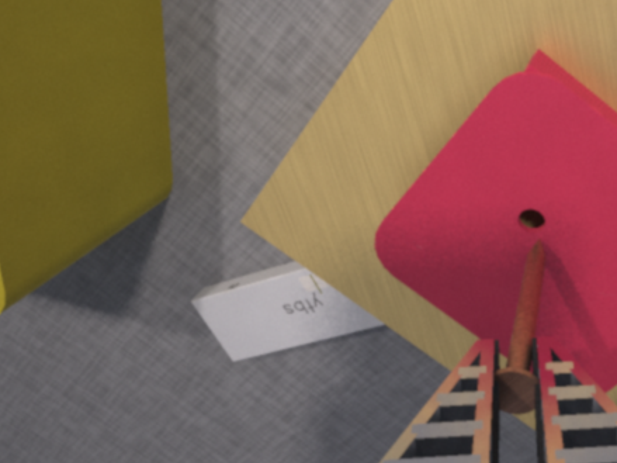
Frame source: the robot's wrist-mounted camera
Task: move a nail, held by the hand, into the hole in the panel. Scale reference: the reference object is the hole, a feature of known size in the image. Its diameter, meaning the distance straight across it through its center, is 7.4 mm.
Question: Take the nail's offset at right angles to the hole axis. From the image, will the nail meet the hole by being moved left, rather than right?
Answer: Yes
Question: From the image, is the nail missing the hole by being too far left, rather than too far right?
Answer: No
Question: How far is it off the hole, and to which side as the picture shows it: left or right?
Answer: 3 mm to the right
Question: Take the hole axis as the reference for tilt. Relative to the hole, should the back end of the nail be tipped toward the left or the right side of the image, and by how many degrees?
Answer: Toward the left side, 2 degrees
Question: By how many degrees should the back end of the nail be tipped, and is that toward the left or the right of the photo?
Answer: 2°, toward the left.
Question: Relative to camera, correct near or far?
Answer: Near
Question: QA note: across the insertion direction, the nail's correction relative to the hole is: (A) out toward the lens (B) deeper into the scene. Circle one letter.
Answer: A
